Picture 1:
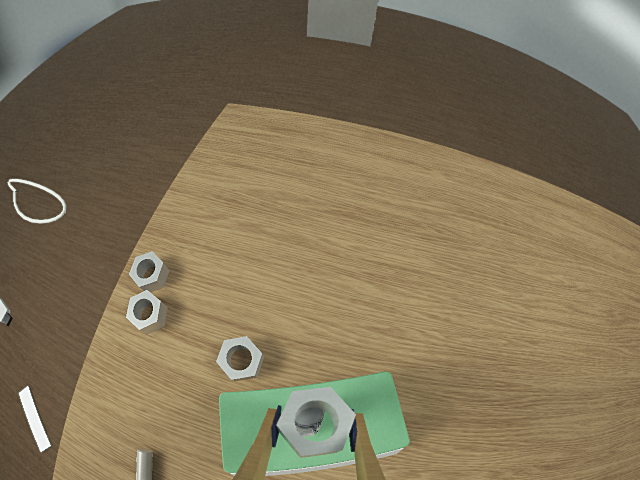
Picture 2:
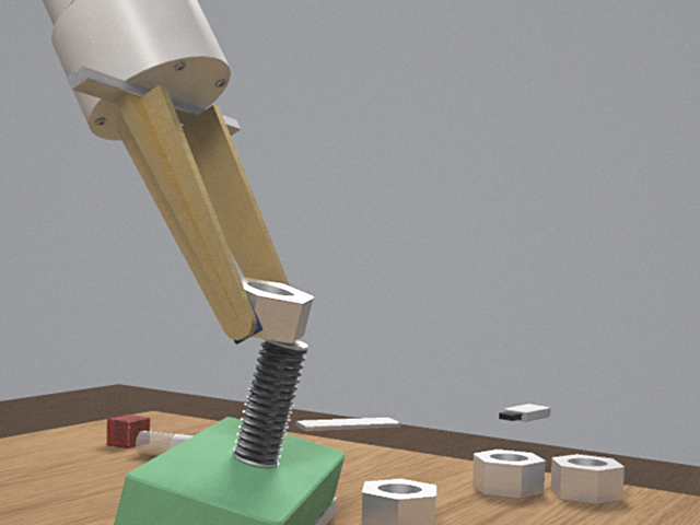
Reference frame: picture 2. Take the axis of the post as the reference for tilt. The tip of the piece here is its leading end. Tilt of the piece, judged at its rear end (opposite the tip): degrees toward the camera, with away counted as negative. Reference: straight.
4°
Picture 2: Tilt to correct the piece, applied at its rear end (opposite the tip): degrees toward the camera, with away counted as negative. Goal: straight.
-4°
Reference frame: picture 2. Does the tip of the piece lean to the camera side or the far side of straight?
It leans to the far side, by 4°.
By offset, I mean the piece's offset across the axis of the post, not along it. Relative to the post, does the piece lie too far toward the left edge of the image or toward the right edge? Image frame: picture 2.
It lies too far toward the left edge.
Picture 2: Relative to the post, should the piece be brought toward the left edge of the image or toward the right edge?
It should be brought toward the right edge.
